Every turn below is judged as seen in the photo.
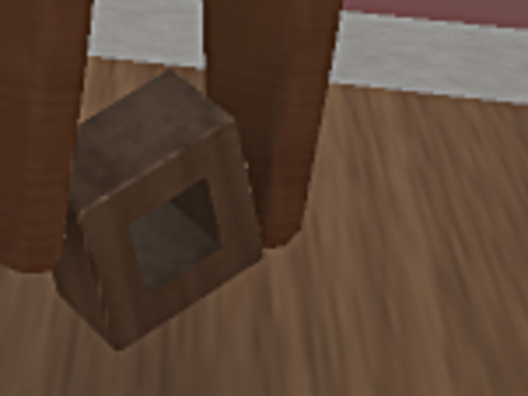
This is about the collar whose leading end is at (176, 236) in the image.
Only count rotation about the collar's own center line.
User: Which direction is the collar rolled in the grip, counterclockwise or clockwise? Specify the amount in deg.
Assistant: 29.9° counterclockwise
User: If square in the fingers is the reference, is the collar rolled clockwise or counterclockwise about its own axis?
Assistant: counterclockwise
